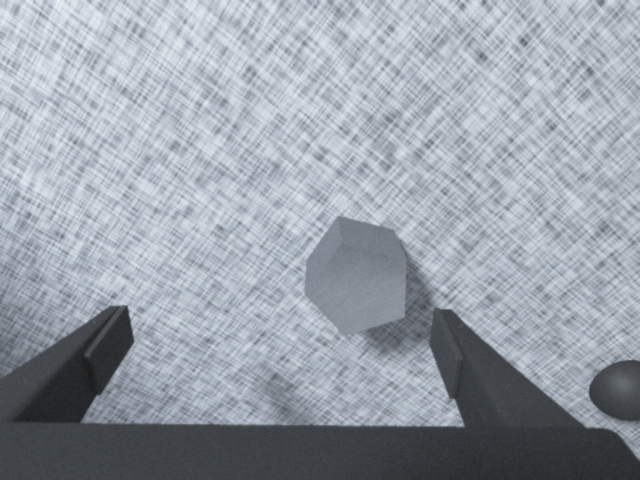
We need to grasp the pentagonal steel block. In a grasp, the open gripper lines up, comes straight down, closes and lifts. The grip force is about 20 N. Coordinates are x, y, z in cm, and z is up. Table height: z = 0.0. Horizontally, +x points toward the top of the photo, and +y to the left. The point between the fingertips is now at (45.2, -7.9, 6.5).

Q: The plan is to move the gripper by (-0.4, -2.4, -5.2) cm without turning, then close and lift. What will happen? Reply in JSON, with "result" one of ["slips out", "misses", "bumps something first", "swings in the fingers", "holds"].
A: {"result": "holds"}

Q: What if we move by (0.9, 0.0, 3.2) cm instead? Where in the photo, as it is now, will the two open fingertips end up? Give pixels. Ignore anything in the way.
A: (82, 362) and (460, 365)

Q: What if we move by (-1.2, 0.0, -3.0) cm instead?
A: (163, 307) and (412, 310)

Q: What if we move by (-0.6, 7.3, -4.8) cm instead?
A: (18, 275) and (251, 277)

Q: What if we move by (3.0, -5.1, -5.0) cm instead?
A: (278, 202) and (524, 205)
